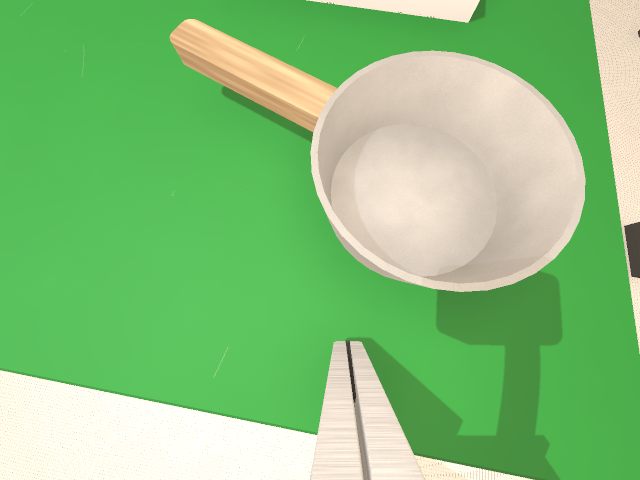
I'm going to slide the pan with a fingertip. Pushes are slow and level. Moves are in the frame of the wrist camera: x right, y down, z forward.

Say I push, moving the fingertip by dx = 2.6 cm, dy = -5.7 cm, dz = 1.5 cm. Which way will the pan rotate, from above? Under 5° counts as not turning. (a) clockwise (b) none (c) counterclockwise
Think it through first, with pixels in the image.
The push goes from (347, 344) to (388, 237).
In the image, it goes mostly up.
The center of mass is at (409, 177). Projected to the push's height, it's at (406, 181).
The push's line passes through the center of mass.
Pushing up, through the center of mass, slides it with almost no turn.
Answer: b
